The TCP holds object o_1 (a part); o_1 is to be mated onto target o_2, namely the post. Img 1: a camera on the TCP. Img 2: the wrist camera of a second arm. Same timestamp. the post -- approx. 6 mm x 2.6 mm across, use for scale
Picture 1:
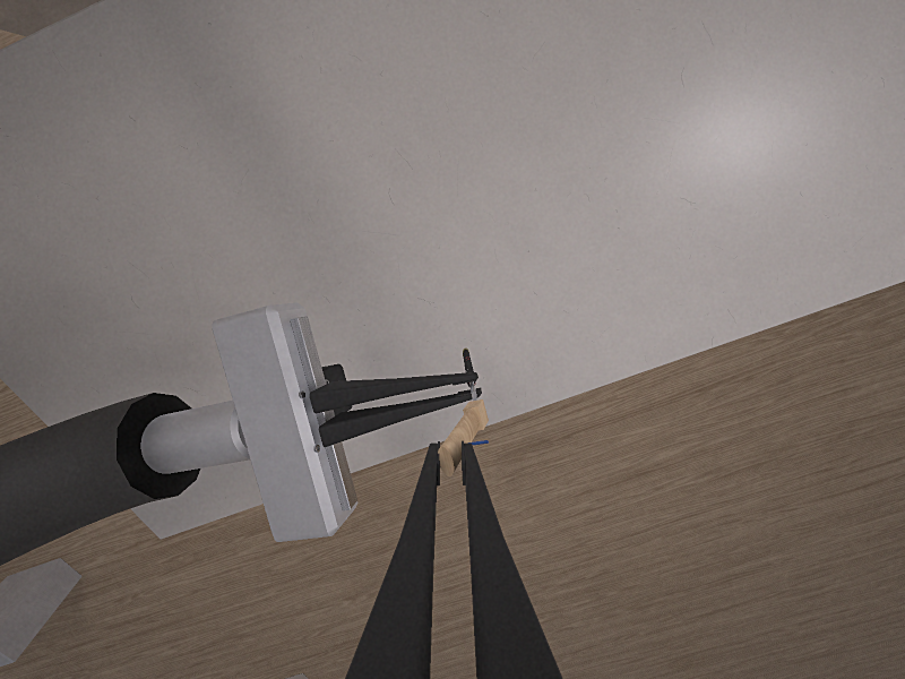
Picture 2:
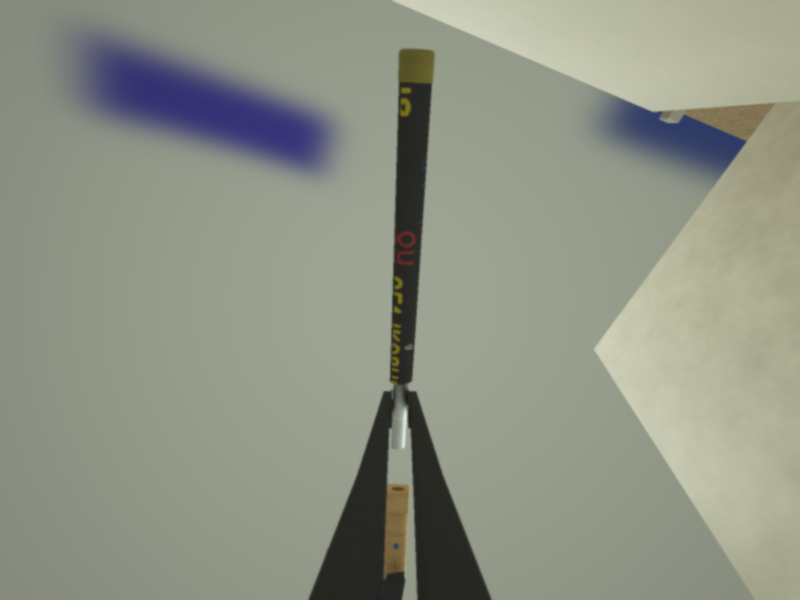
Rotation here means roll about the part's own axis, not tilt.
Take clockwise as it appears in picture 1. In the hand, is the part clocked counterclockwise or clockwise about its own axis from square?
Counterclockwise
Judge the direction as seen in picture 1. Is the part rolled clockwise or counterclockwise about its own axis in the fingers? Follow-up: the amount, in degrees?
Counterclockwise, 15°
